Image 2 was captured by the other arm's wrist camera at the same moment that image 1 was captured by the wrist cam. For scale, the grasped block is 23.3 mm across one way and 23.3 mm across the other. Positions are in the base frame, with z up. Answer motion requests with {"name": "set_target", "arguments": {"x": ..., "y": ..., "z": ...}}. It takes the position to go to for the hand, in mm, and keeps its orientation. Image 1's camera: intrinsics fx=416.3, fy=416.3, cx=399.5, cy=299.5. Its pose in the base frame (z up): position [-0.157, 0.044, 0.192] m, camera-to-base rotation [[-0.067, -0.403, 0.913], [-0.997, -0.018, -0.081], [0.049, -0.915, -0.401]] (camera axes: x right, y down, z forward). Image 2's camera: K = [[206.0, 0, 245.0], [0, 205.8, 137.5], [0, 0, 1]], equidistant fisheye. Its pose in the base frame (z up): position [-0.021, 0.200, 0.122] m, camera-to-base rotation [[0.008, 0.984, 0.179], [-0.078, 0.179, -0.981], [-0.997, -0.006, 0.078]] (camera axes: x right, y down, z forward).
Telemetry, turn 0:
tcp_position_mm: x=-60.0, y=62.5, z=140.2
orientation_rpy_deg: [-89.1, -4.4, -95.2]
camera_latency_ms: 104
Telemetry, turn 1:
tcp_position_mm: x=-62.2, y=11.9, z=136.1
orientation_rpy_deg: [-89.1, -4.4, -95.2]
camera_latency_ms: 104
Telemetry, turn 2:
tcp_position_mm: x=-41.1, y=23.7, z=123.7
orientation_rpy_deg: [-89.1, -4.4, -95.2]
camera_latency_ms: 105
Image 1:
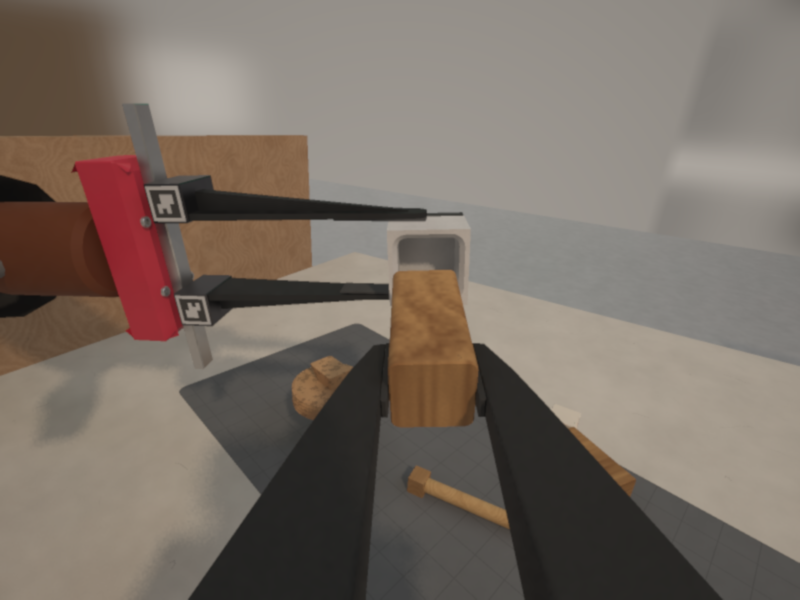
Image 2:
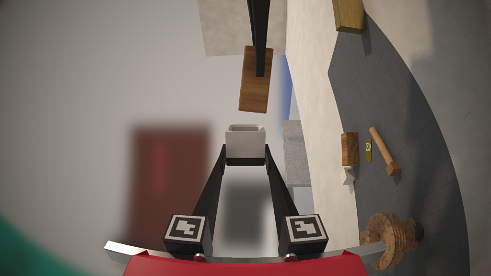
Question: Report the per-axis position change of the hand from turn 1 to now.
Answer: x=21.1, y=11.8, z=-12.4
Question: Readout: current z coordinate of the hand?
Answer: 123.7
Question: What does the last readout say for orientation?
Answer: [-89.1, -4.4, -95.2]
